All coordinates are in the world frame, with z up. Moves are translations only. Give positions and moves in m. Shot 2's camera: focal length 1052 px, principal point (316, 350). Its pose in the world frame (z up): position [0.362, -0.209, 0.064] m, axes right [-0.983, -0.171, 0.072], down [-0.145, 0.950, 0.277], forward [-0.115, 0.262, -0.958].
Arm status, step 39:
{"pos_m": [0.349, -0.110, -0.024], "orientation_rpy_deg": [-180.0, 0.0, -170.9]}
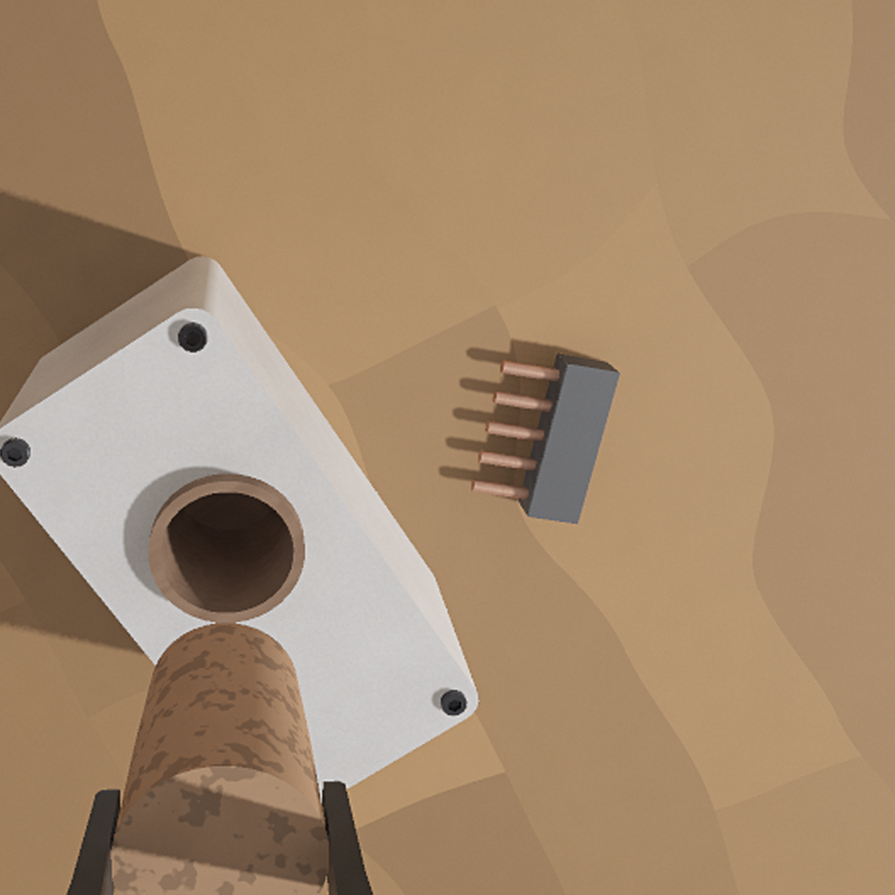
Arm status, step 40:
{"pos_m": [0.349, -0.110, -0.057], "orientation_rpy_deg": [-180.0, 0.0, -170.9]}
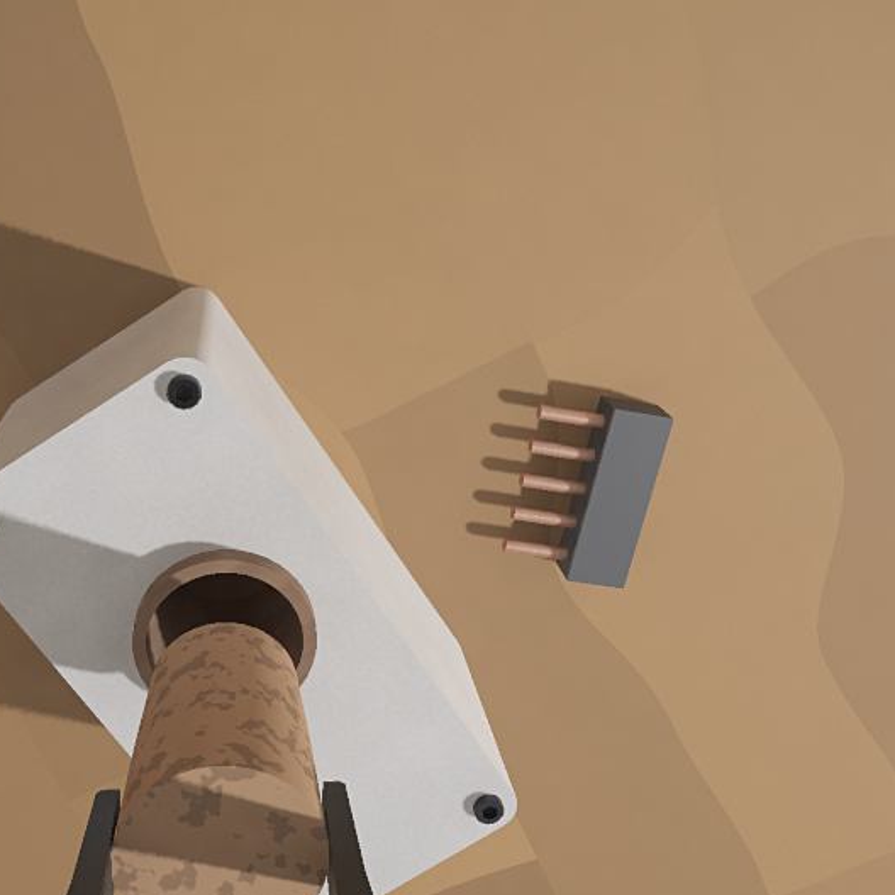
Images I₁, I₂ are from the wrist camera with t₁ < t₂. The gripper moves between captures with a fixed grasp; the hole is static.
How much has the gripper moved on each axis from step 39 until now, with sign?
[0.000, 0.000, -0.033]
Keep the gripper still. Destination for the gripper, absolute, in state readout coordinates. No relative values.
[0.349, -0.110, -0.057]
